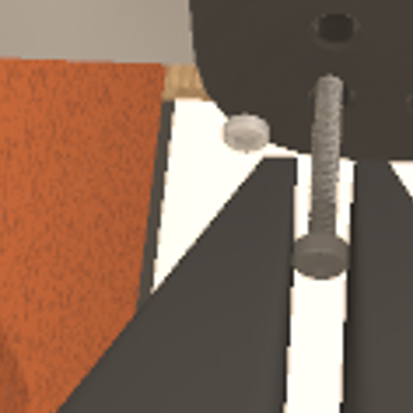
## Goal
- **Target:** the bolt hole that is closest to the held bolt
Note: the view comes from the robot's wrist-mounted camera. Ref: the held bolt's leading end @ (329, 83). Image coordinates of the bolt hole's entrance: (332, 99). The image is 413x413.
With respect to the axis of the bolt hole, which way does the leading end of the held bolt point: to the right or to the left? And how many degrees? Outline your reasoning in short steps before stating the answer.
Leading end at (329, 83)
20 mm back along its center line: (321, 234)
If it were straight, that would be at (321, 234)
The difference has a component of 0.0 px to the right
At about 9.86 px/mm, that's 0.0 / 9.86 = 0.0 mm
Its back end leans asin(0.0 / 20) = 0° that way
=> 0°
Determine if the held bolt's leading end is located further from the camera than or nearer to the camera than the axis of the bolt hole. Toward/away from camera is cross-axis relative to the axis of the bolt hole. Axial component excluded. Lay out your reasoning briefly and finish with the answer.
Leading end at (329, 83), bolt hole at (332, 99)
Gap along the axis ≈ 0.1 mm
Pushed straight in, it lands at (329, 82)
Its miss has a component of 16.8 px nearer to the camera
Scale that way ≈ 5.84 px/mm
Offset = 16.8 / 5.84 = 2.9 mm
=> nearer
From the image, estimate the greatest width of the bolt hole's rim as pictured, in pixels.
39
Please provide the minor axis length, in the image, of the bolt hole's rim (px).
25
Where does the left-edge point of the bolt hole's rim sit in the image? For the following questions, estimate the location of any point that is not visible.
(312, 98)
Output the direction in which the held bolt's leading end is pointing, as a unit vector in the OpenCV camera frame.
[0.09, -0.84, 0.53]
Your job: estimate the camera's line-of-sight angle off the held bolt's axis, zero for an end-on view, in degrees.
49
